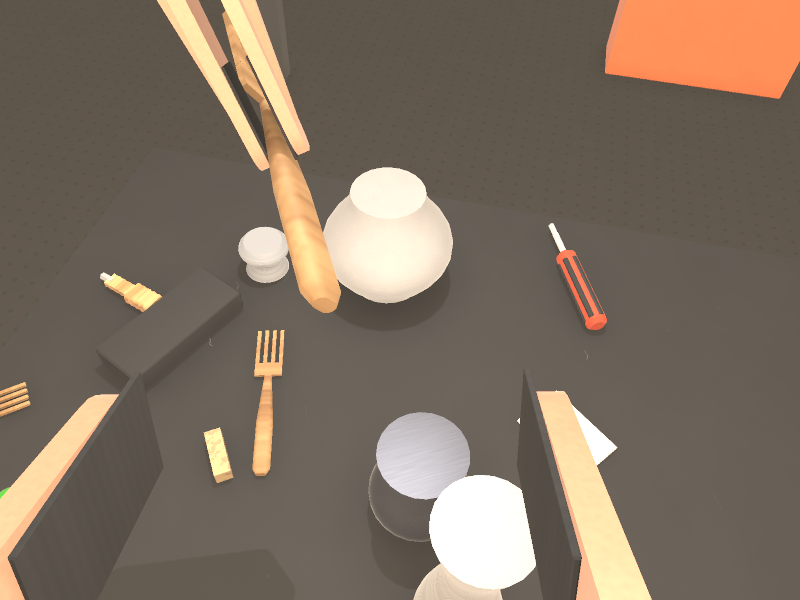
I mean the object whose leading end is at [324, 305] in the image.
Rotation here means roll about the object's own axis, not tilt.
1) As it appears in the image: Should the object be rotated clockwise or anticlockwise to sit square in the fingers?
Clockwise
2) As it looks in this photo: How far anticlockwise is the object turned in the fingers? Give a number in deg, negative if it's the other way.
17.7
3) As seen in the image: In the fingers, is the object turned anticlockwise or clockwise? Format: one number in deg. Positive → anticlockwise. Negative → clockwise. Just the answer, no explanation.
17.7
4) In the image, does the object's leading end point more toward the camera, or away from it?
Toward
